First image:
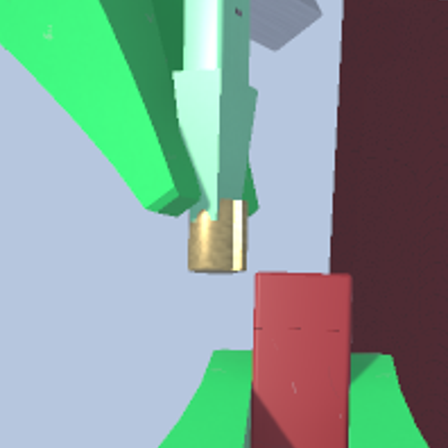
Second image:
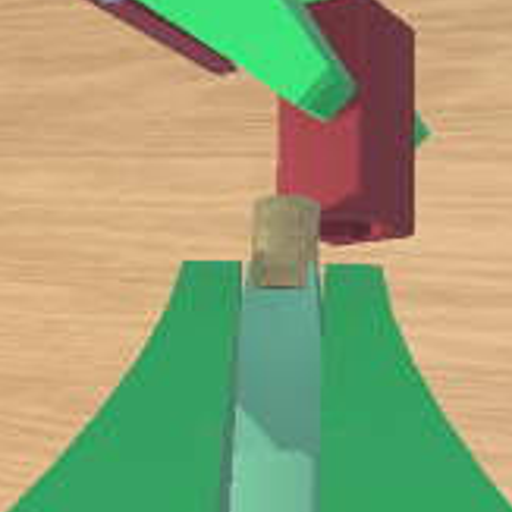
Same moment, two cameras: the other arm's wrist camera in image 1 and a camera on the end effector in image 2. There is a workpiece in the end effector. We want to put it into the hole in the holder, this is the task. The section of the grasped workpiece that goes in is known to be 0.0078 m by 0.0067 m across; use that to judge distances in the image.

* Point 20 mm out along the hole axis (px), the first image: (309, 127)
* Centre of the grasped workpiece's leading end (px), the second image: (286, 203)
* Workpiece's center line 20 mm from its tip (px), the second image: (280, 400)
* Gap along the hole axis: 0.2 mm
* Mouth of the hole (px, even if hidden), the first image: (305, 276)
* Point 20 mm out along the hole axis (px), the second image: (344, 414)
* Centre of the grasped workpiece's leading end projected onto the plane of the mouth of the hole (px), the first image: (213, 273)

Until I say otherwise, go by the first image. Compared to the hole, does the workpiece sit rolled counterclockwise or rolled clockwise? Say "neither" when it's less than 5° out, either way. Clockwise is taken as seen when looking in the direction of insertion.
Clockwise
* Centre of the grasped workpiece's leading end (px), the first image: (213, 271)
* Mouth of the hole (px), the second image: (346, 229)
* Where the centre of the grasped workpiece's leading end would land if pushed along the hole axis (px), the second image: (286, 201)

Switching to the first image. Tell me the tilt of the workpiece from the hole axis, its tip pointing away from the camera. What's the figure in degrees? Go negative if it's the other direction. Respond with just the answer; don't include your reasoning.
0
